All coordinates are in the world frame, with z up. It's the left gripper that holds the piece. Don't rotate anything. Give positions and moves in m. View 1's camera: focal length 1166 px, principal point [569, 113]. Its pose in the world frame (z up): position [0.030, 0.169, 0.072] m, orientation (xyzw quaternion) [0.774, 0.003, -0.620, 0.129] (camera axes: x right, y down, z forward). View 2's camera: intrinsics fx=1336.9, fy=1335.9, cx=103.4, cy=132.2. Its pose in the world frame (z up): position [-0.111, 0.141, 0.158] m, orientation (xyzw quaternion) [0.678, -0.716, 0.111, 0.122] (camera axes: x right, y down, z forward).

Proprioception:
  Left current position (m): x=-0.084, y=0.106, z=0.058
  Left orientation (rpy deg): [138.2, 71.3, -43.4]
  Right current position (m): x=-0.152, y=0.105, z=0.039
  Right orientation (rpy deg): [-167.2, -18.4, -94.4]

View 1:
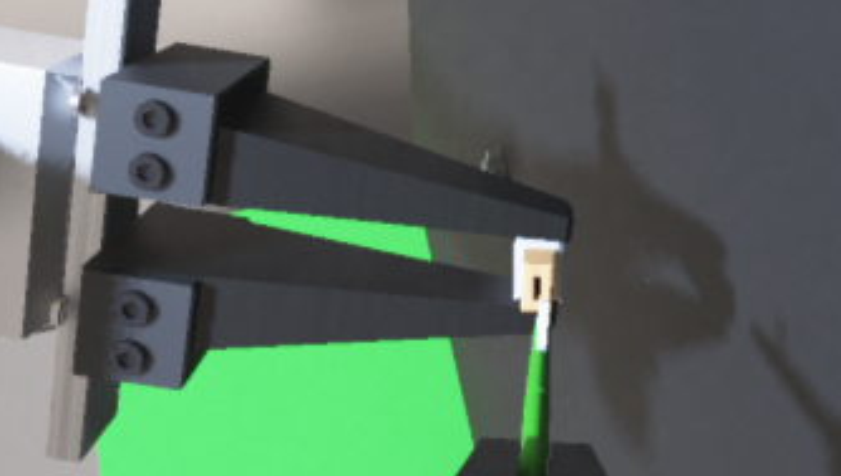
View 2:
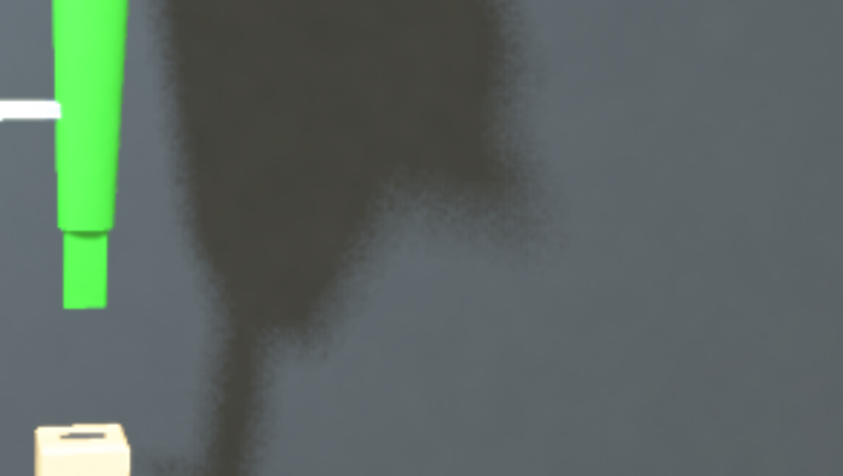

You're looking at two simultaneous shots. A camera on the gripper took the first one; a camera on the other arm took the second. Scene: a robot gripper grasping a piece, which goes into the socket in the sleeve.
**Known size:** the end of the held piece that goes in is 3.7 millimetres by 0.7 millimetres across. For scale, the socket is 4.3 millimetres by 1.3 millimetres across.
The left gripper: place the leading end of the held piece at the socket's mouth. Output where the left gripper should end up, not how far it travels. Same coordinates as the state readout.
x=-0.096, y=0.106, z=0.056
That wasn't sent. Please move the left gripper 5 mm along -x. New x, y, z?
x=-0.089, y=0.106, z=0.058
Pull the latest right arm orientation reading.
[-167.2, -18.4, -94.4]
